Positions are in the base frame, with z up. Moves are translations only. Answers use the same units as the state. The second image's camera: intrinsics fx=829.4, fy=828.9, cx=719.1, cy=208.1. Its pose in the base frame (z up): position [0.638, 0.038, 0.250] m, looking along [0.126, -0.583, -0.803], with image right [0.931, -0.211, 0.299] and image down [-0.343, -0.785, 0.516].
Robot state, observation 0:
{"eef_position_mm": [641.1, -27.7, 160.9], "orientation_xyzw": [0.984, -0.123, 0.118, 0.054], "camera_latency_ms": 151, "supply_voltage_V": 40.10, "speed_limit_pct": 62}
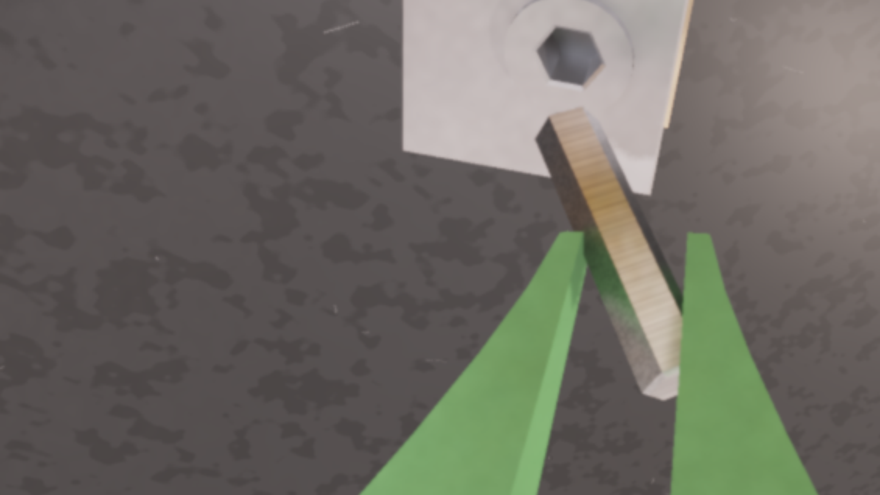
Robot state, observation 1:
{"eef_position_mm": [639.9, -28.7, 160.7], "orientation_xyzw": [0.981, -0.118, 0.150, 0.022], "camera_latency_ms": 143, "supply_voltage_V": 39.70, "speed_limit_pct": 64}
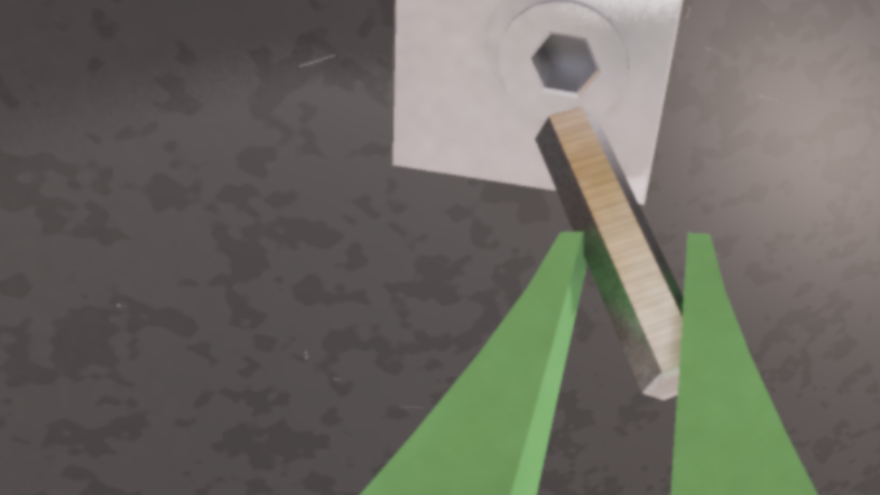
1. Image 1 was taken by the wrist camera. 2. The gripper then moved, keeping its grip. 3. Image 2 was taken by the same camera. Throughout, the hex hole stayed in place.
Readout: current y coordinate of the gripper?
-28.7 mm

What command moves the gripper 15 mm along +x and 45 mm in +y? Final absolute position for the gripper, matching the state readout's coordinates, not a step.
[654.9, 16.3, 160.7]
